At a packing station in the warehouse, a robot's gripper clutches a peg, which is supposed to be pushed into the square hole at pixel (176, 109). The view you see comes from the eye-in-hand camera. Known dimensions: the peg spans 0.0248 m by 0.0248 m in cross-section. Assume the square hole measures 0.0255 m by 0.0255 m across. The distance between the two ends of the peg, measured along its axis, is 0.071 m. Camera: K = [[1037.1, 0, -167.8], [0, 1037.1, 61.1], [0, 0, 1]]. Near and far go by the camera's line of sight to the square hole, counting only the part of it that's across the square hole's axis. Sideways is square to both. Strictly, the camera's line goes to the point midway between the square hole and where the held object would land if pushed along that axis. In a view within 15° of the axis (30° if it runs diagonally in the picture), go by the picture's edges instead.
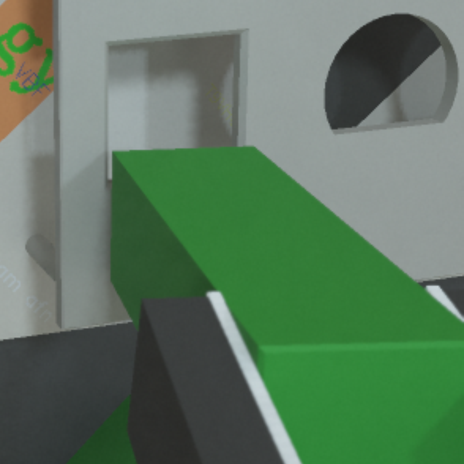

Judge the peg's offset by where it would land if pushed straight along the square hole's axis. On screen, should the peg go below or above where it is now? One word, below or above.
above

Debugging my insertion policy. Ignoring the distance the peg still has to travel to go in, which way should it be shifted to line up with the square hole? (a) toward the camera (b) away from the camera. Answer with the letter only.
a

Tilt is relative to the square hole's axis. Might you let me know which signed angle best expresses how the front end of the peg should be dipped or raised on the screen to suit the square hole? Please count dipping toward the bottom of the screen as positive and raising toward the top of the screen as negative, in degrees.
+7.5°

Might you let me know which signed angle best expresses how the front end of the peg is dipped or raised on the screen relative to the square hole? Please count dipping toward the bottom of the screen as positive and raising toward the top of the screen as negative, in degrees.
-7.5°

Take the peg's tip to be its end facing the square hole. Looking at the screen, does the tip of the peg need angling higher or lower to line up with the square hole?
Lower

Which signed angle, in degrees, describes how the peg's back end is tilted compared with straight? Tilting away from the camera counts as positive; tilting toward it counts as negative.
-9.3°

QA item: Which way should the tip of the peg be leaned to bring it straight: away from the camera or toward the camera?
The tip should be leaned 9.3° toward the camera.
